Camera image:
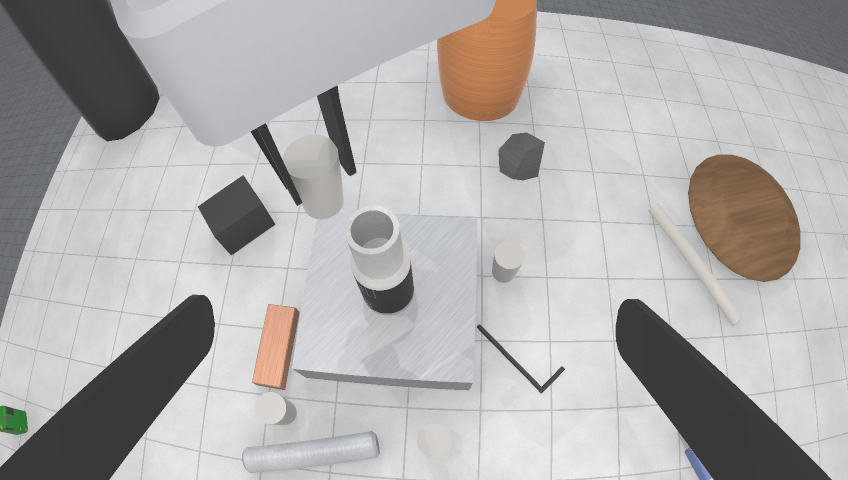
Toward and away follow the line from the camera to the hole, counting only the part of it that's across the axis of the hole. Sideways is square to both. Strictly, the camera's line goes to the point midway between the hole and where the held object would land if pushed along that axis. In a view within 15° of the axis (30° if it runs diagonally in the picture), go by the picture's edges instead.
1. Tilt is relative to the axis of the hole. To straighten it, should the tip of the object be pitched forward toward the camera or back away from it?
The tip should be pitched back away from the camera.
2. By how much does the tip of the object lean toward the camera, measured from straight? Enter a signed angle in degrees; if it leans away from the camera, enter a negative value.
2°
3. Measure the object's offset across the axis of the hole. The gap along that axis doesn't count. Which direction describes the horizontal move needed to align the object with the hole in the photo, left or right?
Right
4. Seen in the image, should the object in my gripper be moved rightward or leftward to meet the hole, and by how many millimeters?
Rightward, 15.3 mm
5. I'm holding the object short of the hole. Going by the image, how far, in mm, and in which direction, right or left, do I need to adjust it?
15.3 mm, right
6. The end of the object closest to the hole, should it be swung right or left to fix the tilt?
It should be swung right.
